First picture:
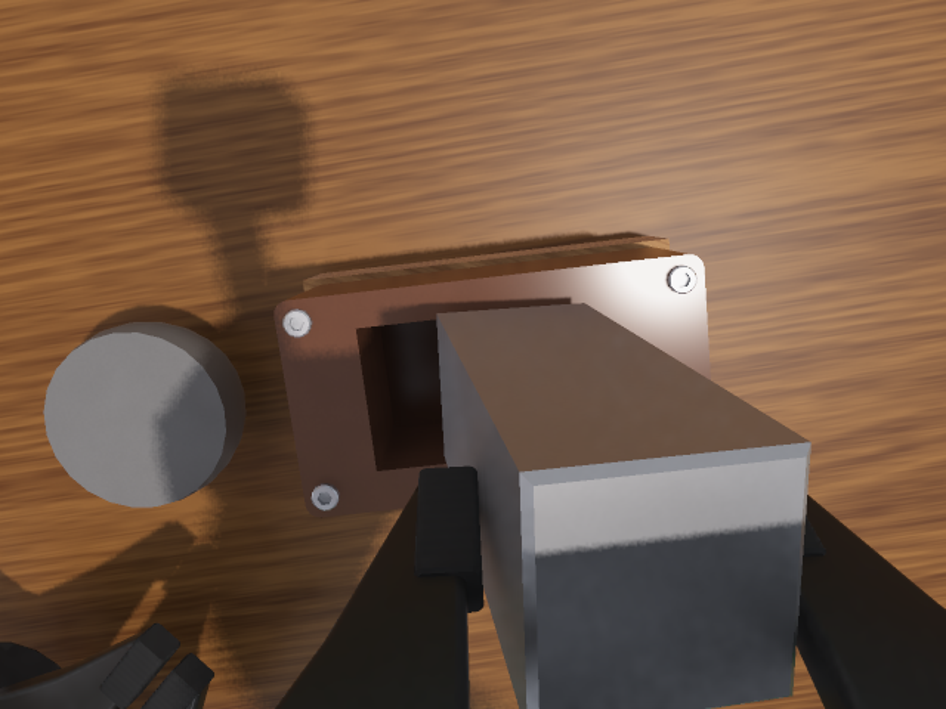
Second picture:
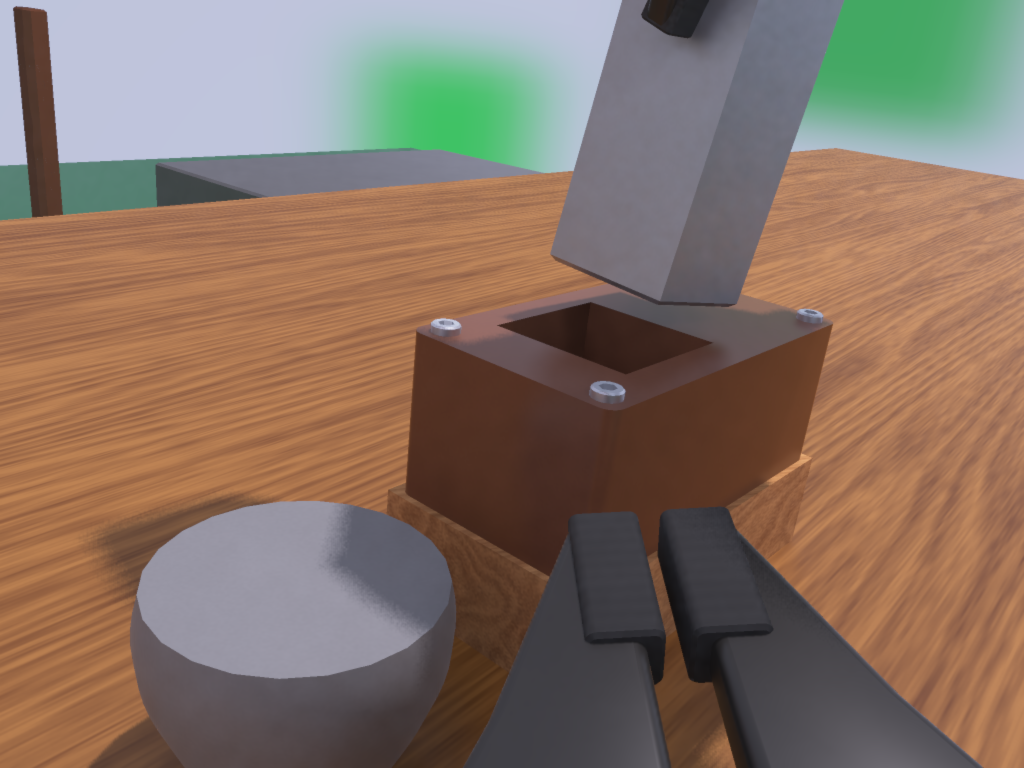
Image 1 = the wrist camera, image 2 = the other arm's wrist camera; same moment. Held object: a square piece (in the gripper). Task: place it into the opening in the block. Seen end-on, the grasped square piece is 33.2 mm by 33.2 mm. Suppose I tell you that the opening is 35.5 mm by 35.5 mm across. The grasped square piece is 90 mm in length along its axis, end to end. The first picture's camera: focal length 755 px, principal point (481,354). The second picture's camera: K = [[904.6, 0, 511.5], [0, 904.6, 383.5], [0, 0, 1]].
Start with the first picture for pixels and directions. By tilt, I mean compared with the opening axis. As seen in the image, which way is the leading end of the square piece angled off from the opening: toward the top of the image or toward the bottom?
top
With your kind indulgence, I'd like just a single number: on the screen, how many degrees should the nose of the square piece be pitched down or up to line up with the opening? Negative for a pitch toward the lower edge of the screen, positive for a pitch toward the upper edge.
-3°
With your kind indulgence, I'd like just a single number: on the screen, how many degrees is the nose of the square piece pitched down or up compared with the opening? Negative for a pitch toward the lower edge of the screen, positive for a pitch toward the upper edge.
+3°
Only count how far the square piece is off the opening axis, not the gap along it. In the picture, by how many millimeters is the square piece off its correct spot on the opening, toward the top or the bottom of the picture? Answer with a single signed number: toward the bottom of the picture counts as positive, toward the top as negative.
-5.4 mm
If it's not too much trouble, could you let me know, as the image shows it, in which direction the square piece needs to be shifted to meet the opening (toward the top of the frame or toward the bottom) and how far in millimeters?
Toward the bottom of the frame, 5.4 mm
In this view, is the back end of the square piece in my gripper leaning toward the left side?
No
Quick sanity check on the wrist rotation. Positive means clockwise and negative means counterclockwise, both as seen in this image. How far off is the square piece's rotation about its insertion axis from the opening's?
4°
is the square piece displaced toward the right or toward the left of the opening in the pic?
toward the right
